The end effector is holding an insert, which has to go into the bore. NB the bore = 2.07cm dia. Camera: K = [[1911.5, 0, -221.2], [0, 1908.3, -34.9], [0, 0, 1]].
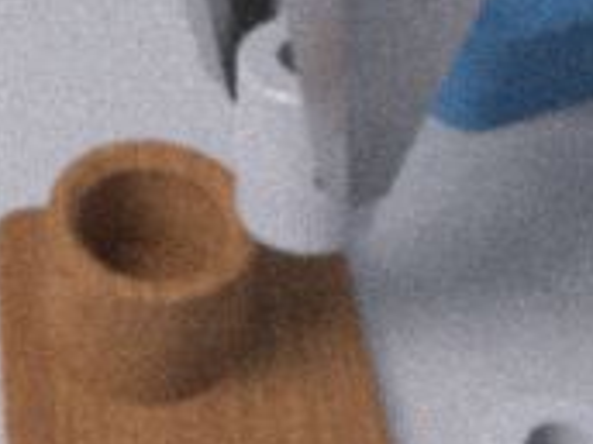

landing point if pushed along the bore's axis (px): x=302, y=220
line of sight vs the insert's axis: 47°
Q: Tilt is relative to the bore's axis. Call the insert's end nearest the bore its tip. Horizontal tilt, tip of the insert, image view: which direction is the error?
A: Right
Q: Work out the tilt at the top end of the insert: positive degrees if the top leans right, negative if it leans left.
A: -6°
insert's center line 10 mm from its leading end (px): x=307, y=150
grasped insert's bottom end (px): x=305, y=205
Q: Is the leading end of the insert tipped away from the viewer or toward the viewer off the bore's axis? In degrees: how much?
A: toward, 5°
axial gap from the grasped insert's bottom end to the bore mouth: 0.0032 m
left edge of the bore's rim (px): x=79, y=200
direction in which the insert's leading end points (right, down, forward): [0.13, 0.81, 0.58]
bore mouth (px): x=153, y=215
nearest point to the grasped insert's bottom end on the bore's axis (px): x=155, y=199
